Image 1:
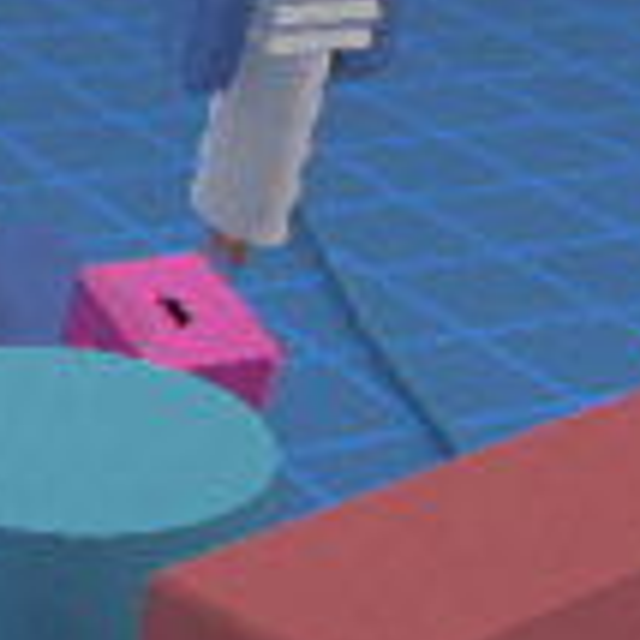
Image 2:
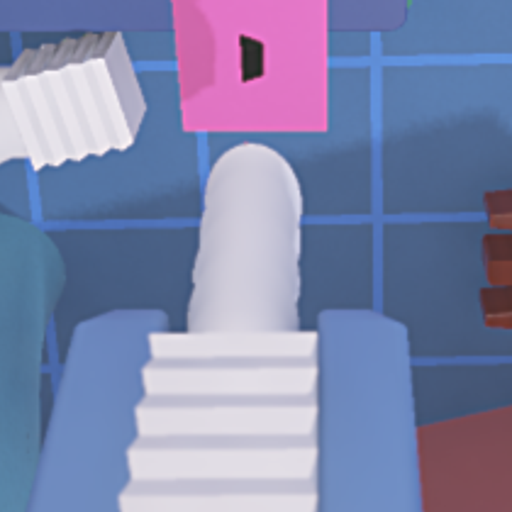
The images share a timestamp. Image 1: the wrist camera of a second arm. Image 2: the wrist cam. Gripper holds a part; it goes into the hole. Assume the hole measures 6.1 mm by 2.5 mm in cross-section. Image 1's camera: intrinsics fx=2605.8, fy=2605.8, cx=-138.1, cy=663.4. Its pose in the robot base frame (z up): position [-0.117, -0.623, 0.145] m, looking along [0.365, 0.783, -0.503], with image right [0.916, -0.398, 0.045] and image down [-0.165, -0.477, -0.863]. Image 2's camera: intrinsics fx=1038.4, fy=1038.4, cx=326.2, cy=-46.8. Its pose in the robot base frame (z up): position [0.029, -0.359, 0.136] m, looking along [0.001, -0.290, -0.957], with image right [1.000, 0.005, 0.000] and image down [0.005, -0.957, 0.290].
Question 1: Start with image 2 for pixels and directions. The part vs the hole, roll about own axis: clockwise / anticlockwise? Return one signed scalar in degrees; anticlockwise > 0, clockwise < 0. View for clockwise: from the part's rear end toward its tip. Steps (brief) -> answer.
Across its tip, its midline runs from [244, 166] to [268, 166]
Matched to the hole, that would run from [244, 166] to [268, 166]
So it's rolled about 0°
=> 0
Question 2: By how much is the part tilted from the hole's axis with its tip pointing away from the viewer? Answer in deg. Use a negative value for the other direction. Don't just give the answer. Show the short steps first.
Tip at [256, 166]
30 mm back along its center line: [233, 440]
If it were straight, that would be at [231, 460]
The difference has a component of 19.0 px toward the viewer
At about 8.77 px/mm, that's 19.0 / 8.77 = 2.2 mm
Its rear end leans asin(2.2 / 30) = 4° that way, so its tip points away from the viewer
=> 4
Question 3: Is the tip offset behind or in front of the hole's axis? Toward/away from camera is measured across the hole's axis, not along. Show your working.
Image 2: tip at [256, 166], hole at [252, 58]
Image 1: tip at [227, 257], hole at [176, 311]
Let g be the gap along the axis, d the offset away from image 2's camera, and s the offset to the right in image 2
s ≈ 1.4 mm
In image 2 it looks 10.1 mm out along the axis: 0.6 g + 0.8 d - 0.01 s = 10.1
In image 1 it looks 6.6 mm out along the axis: 0.83 g - 0.48 d + 0.28 s = 6.6
Solving: g = 10.3 mm, d = 4.9 mm
=> Behind
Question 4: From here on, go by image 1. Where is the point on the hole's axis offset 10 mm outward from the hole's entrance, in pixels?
[197, 233]
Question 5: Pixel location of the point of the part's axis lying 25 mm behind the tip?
[280, 34]
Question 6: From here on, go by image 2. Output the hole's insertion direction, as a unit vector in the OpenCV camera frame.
[0.00, -0.51, 0.86]
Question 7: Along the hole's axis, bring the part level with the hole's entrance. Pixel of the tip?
[262, 98]
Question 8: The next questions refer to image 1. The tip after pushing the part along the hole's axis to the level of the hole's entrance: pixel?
[204, 338]
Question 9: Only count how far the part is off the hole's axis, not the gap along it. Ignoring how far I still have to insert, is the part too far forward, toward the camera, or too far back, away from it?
It's too far forward.
